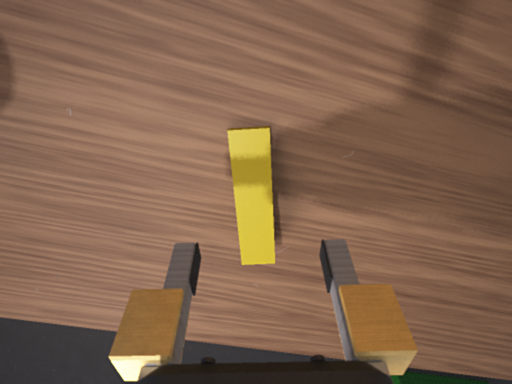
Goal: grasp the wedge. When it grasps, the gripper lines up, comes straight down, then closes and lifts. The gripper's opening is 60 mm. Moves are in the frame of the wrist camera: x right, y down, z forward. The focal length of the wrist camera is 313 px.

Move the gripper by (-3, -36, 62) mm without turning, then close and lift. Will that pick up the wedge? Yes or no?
Yes

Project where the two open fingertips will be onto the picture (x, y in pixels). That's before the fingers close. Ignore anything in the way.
(211, 182) and (297, 179)
